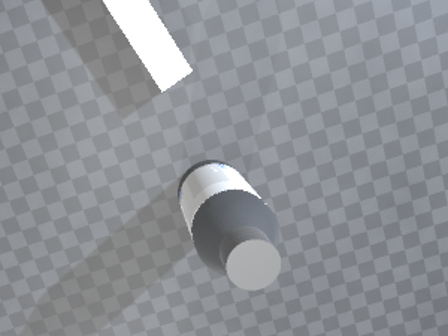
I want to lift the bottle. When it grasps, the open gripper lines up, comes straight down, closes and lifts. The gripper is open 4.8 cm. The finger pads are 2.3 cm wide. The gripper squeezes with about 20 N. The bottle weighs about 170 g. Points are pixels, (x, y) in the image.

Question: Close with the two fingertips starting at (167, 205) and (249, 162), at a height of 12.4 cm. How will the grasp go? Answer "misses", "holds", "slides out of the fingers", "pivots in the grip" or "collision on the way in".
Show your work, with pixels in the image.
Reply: Way in: clear.
Between the pads: nothing. They close 1.8 cm to the side of it.
Answer: misses
